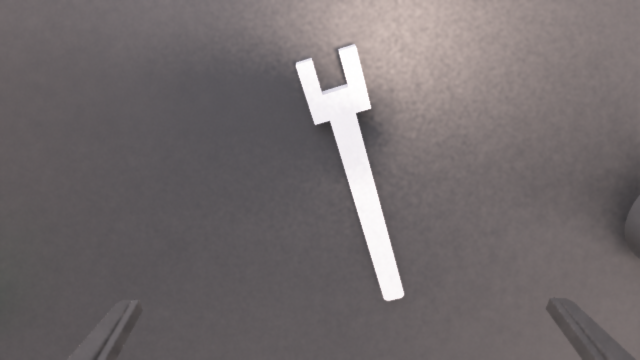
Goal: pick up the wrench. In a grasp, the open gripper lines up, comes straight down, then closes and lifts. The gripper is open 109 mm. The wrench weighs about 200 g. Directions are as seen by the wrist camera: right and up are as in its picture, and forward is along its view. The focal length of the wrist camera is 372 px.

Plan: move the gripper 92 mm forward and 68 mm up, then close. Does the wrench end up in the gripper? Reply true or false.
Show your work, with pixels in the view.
Open fingertips: (227, 113) and (438, 113)
Their height above the table: 22 mm
Way in: clear.
Between the pads: nothing. They close 13 mm short of it.
Answer: false

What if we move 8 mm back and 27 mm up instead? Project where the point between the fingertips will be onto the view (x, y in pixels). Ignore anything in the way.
(347, 204)

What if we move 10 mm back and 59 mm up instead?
(348, 73)

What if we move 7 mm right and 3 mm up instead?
(370, 293)
